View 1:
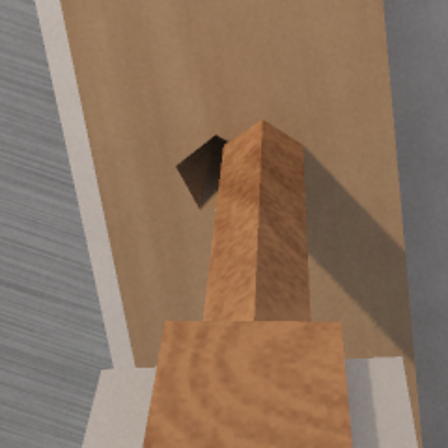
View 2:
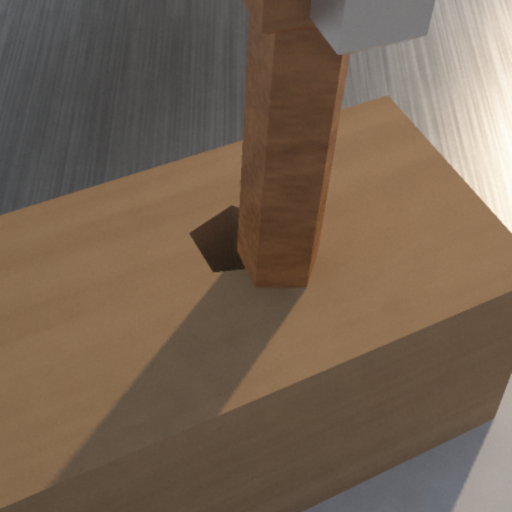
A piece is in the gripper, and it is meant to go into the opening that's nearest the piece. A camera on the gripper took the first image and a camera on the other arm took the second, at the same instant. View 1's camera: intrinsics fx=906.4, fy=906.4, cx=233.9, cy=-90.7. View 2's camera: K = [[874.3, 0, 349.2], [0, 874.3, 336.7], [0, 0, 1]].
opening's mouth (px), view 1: [222, 176]
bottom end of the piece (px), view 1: [263, 156]
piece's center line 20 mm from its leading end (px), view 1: [260, 245]
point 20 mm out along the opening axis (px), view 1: [204, 274]
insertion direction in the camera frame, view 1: [0.09, -0.31, 0.94]
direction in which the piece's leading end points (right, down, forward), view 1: [0.05, -0.26, 0.96]
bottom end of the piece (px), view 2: [278, 260]
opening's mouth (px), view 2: [237, 239]
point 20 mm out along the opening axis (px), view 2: [232, 123]
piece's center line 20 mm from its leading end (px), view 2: [291, 148]
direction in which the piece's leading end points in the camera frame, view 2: [-0.14, 0.58, 0.80]
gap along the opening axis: 0.4 mm
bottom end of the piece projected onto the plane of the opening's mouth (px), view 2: [278, 263]
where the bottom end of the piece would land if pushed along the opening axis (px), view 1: [263, 154]
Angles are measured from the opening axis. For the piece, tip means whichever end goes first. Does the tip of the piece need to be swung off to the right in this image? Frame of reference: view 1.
Yes.
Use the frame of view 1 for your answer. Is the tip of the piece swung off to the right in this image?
No.
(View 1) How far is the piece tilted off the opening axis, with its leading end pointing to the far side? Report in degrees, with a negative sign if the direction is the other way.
+3
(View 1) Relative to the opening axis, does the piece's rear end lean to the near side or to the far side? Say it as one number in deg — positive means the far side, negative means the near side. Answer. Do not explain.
-3
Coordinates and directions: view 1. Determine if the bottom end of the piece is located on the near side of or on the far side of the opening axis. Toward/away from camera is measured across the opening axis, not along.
near side
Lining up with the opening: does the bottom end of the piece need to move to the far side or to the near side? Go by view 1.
far side
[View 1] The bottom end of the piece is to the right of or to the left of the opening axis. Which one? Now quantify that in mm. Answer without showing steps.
5.4 mm right
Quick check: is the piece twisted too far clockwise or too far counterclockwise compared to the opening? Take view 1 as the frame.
clockwise
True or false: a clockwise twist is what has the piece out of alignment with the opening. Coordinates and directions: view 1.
True
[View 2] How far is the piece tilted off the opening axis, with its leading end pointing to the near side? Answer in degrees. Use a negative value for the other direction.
-1
